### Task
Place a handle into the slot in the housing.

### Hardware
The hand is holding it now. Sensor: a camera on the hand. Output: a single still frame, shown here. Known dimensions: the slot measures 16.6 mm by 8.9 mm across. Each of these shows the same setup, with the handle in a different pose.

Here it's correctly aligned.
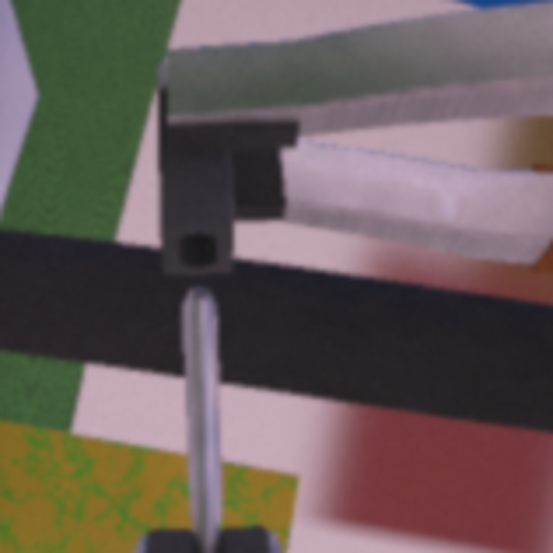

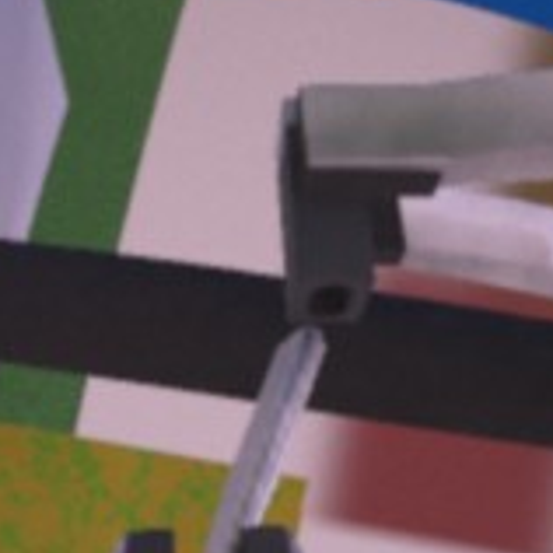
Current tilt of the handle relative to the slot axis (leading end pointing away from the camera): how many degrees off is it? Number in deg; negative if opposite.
15.5
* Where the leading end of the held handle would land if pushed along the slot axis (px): (305, 330)

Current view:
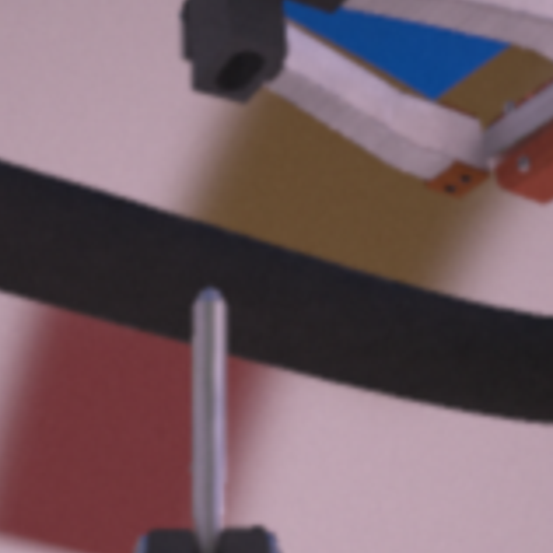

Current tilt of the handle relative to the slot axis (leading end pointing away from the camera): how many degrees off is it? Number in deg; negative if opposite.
1.4
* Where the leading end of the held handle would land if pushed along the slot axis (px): (201, 78)

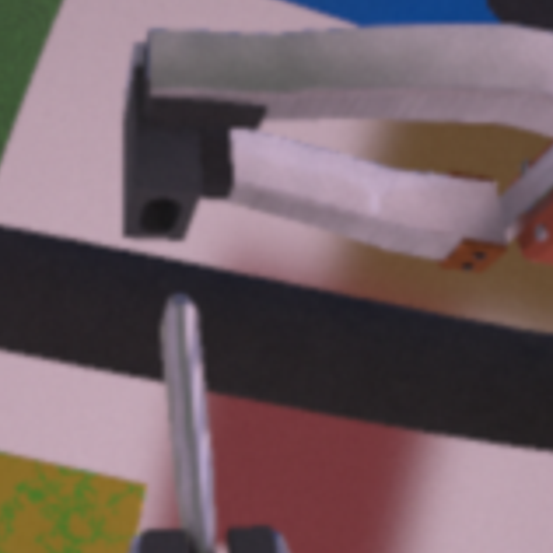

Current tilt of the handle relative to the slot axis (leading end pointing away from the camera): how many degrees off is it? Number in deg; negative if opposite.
3.2
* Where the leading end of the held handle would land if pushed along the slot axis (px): (174, 206)

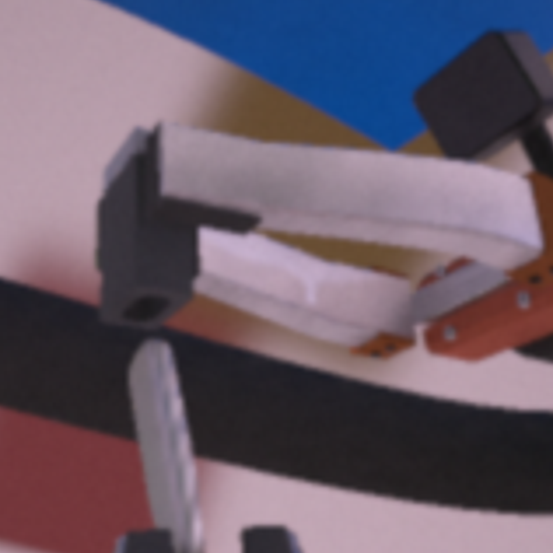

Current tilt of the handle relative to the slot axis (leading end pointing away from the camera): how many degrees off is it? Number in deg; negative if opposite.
22.4
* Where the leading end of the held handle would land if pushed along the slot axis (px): (146, 309)

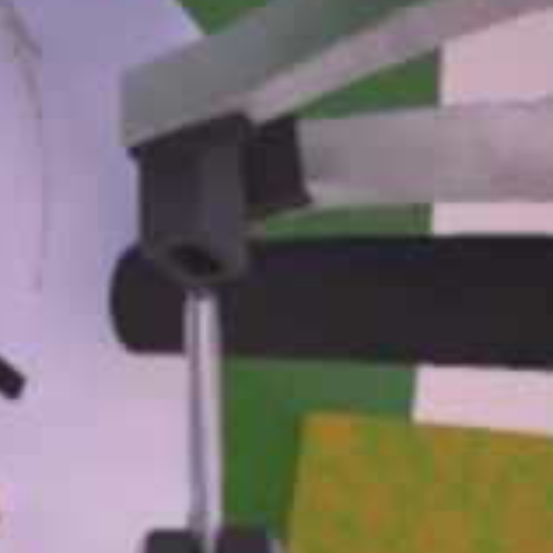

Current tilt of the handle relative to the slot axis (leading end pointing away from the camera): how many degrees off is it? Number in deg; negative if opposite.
0.8
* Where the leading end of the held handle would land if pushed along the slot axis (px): (200, 265)

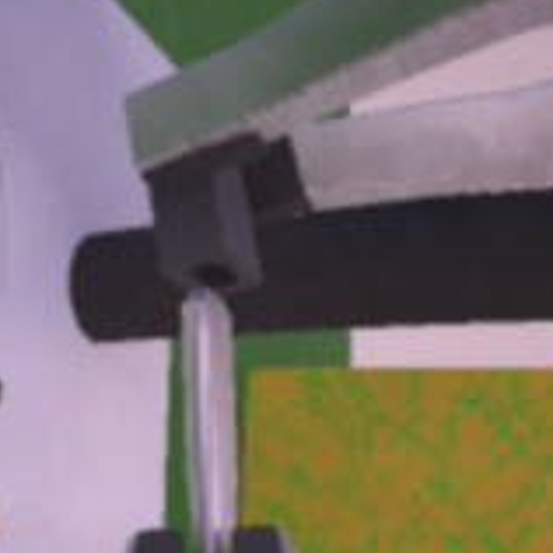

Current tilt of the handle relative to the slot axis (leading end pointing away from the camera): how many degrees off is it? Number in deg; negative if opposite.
3.4
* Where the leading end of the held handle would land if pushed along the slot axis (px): (201, 268)

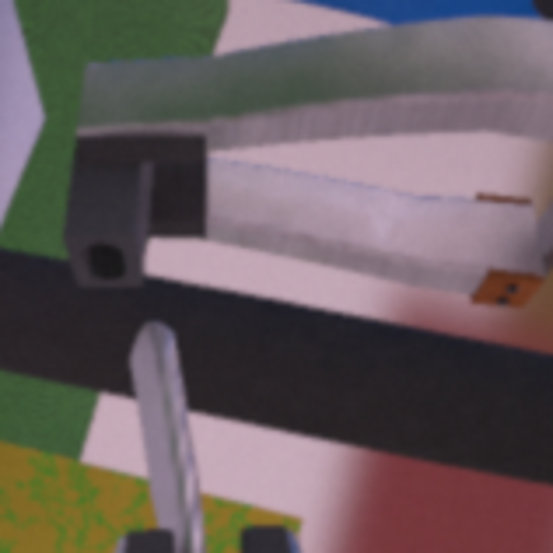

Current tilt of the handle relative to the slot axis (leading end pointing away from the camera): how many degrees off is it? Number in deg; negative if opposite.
14.0
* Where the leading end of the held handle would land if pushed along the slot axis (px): (152, 291)
